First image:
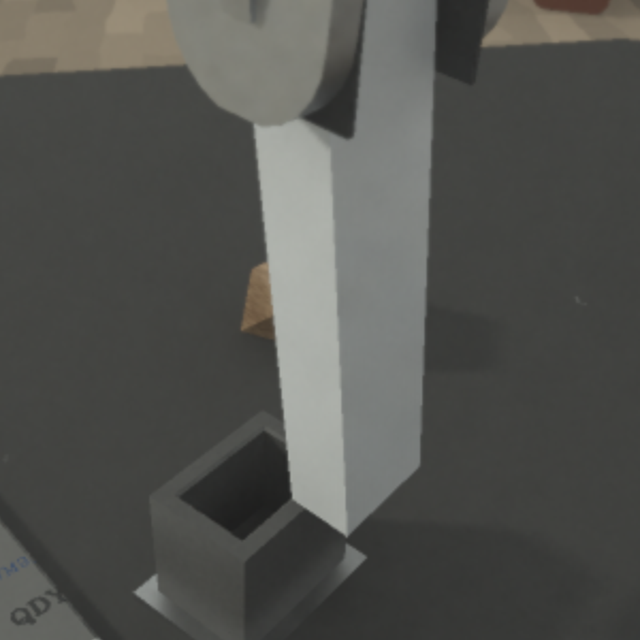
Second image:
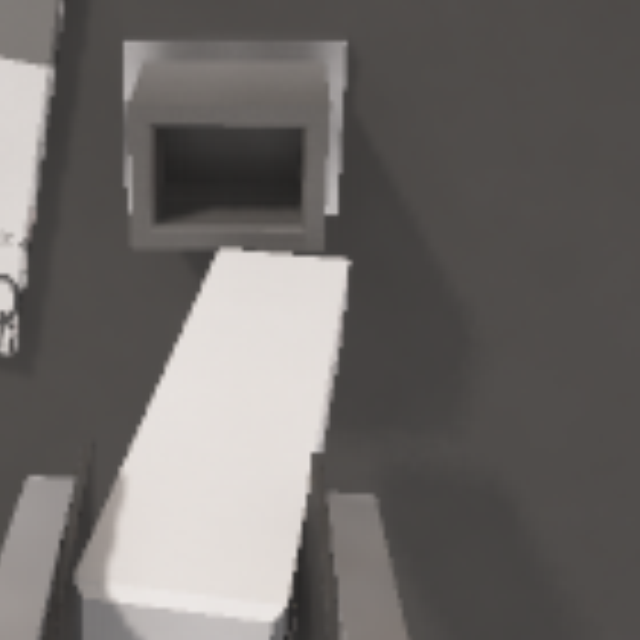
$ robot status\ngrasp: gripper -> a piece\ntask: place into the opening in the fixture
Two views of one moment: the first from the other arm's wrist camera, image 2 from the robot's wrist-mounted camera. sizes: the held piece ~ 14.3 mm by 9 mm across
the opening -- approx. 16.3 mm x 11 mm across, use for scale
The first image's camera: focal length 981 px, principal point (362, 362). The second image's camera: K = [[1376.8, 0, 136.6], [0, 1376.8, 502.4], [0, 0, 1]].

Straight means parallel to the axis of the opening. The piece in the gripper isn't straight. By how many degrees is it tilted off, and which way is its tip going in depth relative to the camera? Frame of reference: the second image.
2°, tip away from the camera
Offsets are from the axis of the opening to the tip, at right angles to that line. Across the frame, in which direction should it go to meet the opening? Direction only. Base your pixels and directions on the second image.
left
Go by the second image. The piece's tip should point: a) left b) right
a
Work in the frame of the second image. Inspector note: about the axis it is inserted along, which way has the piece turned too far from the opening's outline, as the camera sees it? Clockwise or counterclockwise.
clockwise
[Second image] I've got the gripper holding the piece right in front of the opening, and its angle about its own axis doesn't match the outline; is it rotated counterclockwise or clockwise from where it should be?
It's rotated 3° clockwise from where it should be.
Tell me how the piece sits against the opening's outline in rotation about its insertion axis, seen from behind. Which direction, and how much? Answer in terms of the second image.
Clockwise, 3 degrees
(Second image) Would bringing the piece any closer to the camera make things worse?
No
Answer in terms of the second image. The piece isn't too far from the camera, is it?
Yes, it is.
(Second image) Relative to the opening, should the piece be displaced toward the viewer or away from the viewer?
Toward the viewer
